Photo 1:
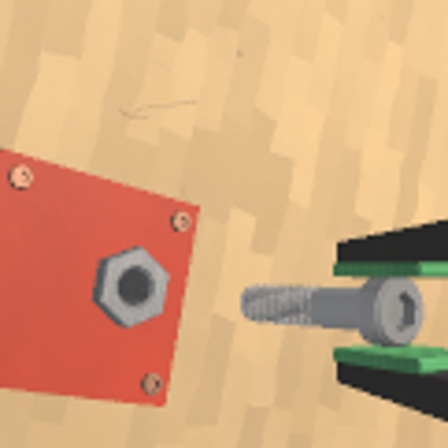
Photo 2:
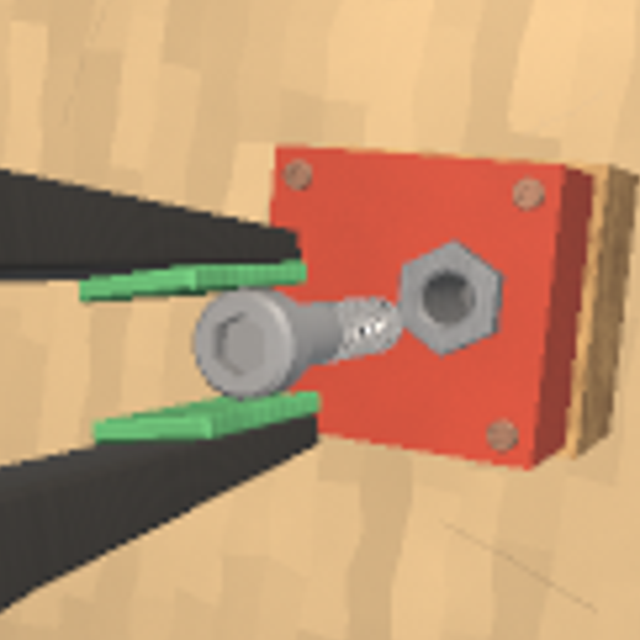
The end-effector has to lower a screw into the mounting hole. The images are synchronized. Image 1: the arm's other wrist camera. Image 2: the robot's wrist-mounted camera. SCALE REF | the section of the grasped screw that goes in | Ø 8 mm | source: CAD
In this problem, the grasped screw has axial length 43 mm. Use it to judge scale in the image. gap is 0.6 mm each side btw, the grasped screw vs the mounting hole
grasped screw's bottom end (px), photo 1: (254, 303)
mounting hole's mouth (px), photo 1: (136, 287)
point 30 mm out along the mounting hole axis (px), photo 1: (201, 290)
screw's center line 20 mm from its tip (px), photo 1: (315, 306)
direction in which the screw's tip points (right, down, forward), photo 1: [-0.63, 0.00, 0.77]
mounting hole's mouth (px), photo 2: (445, 299)
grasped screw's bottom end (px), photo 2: (377, 324)
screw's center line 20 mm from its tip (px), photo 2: (322, 333)
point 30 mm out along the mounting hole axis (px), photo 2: (386, 305)
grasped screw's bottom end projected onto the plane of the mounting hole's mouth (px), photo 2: (466, 311)
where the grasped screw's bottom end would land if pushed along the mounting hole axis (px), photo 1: (149, 296)
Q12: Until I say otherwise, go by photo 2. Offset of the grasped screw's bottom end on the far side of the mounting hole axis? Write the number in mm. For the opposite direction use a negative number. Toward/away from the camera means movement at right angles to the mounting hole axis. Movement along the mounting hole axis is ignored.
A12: -3.6
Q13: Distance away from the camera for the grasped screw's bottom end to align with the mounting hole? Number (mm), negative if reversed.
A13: 3.6
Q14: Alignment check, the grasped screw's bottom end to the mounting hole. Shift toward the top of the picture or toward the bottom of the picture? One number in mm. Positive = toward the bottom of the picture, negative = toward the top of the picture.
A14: -2.6
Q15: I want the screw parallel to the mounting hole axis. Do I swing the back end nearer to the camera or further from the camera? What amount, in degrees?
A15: 0 deg
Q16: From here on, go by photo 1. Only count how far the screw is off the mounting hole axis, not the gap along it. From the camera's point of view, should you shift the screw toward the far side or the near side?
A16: The near side
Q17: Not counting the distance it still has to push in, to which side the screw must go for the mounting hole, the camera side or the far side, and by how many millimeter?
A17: To the camera side, 3.8 mm.
